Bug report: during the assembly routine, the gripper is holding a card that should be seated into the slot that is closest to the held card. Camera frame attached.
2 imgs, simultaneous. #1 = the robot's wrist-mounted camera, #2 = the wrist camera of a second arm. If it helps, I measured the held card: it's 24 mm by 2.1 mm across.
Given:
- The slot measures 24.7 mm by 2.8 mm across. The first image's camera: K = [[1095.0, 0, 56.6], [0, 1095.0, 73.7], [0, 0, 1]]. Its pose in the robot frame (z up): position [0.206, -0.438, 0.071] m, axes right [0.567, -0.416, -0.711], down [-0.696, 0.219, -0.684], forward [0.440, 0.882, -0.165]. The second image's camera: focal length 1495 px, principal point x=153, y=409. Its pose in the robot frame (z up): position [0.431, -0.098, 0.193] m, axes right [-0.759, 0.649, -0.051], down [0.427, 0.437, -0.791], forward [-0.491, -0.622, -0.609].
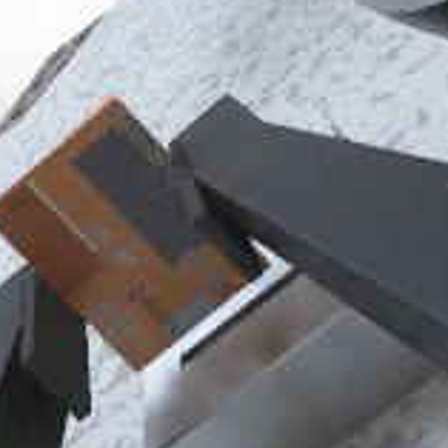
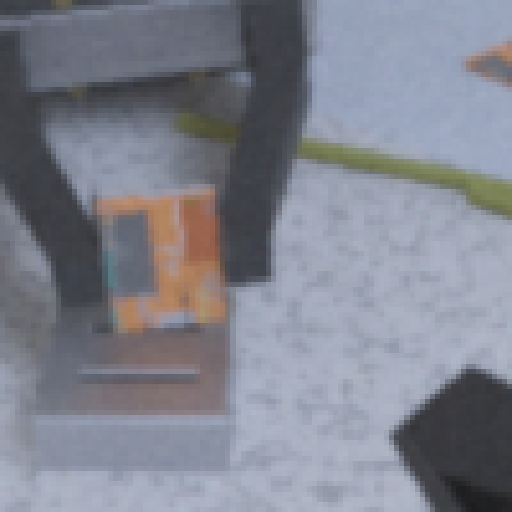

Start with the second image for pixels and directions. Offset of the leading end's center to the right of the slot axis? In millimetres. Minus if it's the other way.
+5.8
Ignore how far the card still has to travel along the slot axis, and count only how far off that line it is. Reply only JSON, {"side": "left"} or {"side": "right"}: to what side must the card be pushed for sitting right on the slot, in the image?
{"side": "left"}
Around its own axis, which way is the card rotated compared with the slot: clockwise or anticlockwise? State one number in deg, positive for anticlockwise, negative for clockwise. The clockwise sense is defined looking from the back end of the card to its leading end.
+8
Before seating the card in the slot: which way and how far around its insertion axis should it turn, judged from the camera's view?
clockwise 8°
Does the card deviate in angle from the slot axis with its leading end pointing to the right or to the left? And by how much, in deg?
Right, 3°
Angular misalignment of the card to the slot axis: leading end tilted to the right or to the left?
Right
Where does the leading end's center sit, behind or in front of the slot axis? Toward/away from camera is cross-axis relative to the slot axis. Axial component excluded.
In front
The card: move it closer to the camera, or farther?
Farther
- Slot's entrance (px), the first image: x=247, y=309
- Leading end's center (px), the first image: x=203, y=317
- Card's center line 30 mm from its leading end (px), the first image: x=56, y=164
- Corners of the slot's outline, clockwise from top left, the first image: x=180, y=355, x=316, y=249, x=319, y=259, x=180, y=367
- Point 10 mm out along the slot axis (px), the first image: x=196, y=260
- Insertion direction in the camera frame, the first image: [0.71, 0.68, 0.17]
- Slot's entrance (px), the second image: x=144, y=327
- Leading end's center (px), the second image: x=170, y=323
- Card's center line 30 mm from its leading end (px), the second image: x=156, y=203
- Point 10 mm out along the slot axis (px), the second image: x=141, y=289
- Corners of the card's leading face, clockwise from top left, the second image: x=115, y=327, x=224, y=313, x=225, y=319, x=115, y=333
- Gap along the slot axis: 2.2 mm
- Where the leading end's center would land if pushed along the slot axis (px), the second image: x=170, y=331
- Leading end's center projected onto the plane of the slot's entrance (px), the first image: x=214, y=327
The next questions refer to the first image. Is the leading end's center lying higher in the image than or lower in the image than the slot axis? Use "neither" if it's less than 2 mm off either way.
Lower
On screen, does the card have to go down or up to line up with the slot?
Up
